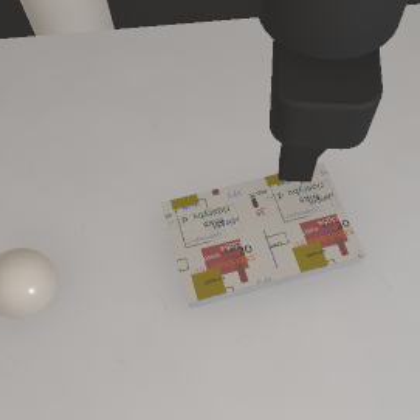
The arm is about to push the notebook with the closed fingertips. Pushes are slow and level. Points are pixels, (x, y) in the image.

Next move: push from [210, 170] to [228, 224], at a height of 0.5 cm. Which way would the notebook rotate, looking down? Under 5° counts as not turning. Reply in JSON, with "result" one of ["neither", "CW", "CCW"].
{"result": "CCW"}
